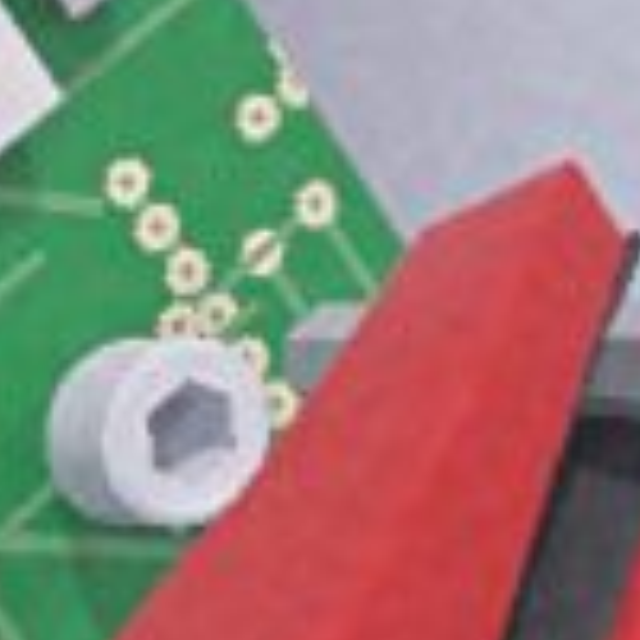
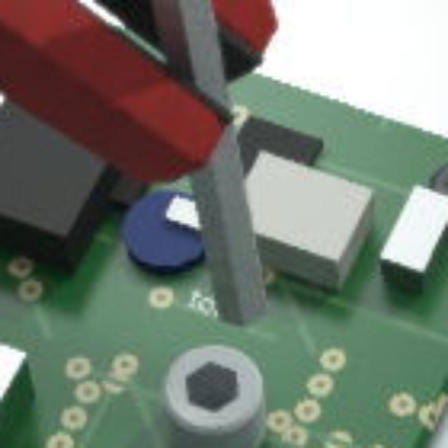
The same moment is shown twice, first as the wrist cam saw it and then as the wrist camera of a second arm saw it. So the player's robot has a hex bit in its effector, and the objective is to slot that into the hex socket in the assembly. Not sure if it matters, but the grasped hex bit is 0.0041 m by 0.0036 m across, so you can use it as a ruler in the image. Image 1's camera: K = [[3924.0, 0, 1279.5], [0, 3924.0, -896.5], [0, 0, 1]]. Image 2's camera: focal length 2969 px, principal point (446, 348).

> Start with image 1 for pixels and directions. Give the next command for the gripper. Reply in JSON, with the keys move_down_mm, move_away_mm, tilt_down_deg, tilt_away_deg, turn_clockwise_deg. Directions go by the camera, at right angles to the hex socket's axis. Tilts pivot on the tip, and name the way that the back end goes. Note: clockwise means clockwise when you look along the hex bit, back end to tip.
{"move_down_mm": 3.0, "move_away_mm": -0.5, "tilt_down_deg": 0, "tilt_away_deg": 6, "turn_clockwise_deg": 0}
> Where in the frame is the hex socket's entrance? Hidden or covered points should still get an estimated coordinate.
(192, 431)
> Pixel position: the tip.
(324, 356)
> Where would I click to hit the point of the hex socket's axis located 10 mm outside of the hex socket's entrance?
(304, 433)
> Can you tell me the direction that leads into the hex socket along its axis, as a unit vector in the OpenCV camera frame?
[-0.66, 0.23, 0.72]
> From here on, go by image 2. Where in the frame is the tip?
(242, 308)
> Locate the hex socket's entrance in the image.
(212, 387)
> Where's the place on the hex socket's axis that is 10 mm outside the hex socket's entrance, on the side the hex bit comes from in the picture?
(202, 320)
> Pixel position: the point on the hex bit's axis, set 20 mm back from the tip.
(208, 133)
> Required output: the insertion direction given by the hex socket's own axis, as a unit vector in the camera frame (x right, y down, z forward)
[0.00, 0.50, 0.87]
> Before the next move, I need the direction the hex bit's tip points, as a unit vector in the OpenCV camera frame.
[0.06, 0.58, 0.82]
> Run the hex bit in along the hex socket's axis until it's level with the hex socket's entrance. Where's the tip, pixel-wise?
(251, 376)
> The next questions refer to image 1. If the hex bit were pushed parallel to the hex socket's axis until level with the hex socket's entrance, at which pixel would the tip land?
(209, 358)
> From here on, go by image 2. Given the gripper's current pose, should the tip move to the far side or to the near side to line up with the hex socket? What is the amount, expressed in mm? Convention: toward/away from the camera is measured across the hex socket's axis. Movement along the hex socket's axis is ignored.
0.4 mm to the near side
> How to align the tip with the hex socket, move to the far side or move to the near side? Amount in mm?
0.4 mm to the near side
